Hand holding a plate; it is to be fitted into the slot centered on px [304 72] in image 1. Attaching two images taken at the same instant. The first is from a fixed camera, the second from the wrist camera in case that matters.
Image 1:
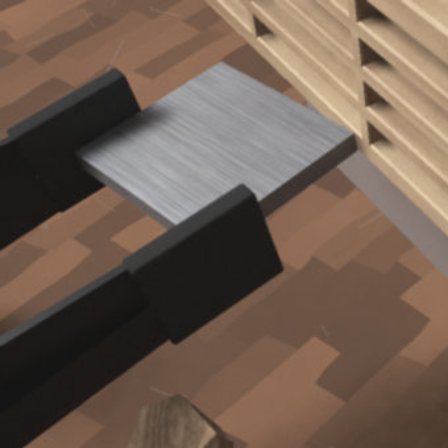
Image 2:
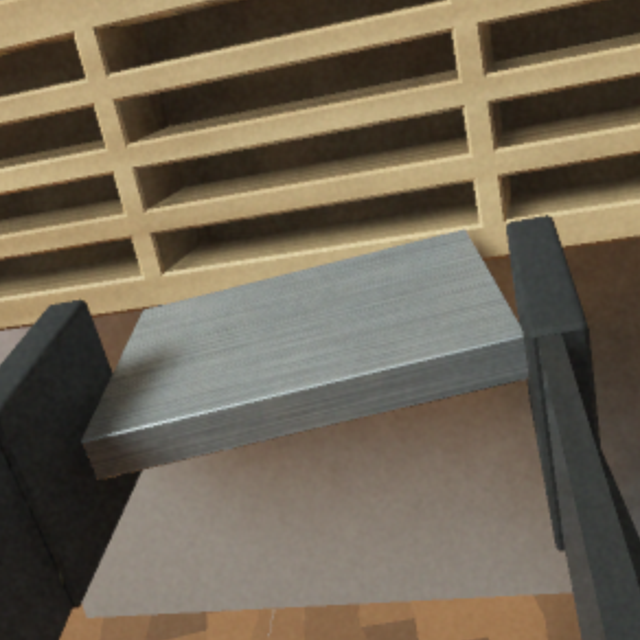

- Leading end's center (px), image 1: (286, 103)
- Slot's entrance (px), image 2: (310, 230)
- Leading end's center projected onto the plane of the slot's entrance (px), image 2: (313, 275)
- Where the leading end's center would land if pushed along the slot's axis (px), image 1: (306, 95)

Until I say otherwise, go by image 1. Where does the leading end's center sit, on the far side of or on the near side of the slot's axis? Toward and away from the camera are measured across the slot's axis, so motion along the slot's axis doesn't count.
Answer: Far side

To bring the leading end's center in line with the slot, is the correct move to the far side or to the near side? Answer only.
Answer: Near side
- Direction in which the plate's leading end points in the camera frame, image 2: [-0.02, -0.43, 0.90]

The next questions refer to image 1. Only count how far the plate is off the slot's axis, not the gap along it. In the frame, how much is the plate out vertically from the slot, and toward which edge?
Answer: 5.5 mm, toward the bottom edge

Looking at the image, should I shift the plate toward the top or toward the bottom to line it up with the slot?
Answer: Shift it toward the top of the image.
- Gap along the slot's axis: 5.9 mm

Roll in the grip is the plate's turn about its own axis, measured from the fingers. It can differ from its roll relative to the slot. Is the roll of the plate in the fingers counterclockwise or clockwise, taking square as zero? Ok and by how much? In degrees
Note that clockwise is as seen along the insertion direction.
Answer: 2° counterclockwise

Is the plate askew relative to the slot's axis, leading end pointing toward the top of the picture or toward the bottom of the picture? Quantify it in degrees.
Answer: 10° up
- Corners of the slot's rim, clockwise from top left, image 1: (253, 15), (358, 113), (360, 136), (257, 37)
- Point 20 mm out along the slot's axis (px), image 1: (234, 100)

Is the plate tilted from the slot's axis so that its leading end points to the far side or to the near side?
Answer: Far side
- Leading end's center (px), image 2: (306, 285)
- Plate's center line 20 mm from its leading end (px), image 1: (228, 142)
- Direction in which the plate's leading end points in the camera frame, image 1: [0.69, -0.60, 0.42]

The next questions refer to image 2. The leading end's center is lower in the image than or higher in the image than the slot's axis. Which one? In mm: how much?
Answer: 7.7 mm lower
